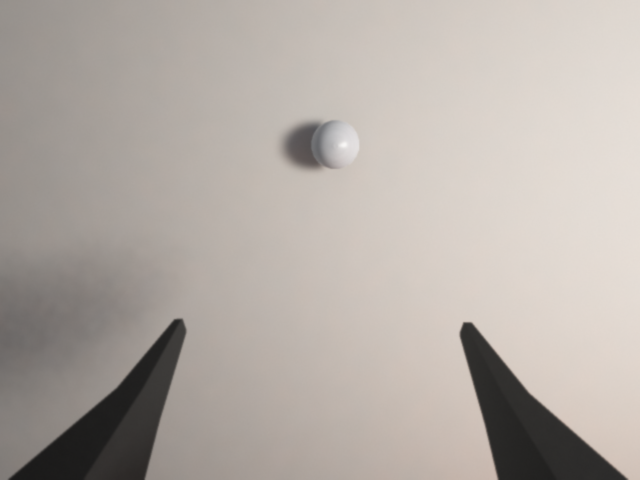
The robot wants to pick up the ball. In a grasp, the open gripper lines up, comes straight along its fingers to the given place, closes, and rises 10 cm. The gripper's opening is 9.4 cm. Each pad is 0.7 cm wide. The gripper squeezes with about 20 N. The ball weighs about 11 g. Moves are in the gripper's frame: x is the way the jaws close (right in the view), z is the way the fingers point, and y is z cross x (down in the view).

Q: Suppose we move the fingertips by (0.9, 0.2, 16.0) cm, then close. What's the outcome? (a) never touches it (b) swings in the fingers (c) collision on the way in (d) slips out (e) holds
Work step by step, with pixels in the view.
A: Open fingertips: (269, 147) and (403, 148)
Their height above the table: 1.2 cm
Way in: clear.
The fingers overlap it by 2.0 cm from their tips.
Width at the pads: 3.2 cm
Once gripped, the pads press on it head-on.
Weight: about 11 g
Center of mass: (335, 145)
The pads can hold that.
Answer: e
